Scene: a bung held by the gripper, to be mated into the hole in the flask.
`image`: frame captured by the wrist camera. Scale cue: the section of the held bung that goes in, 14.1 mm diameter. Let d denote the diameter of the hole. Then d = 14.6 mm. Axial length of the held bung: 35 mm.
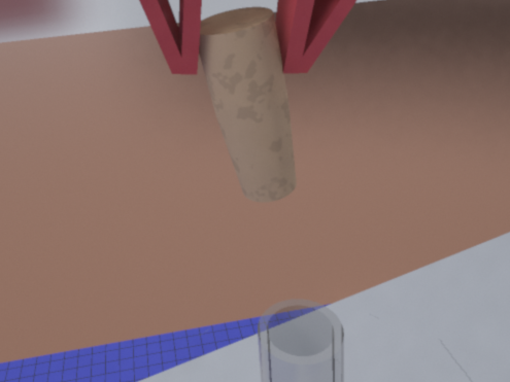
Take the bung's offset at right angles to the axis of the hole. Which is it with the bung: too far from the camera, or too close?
Too close to the camera, 1.2 mm.
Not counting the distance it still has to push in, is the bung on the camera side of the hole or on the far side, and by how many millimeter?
On the camera side, 1.2 mm.
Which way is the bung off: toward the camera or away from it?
Toward the camera, 1.2 mm.
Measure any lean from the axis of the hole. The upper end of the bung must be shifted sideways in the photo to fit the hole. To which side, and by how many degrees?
Right, 8°
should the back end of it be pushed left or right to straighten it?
right
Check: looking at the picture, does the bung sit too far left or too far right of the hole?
Too far left
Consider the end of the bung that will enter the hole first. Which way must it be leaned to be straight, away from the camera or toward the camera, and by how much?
Toward the camera, 2°
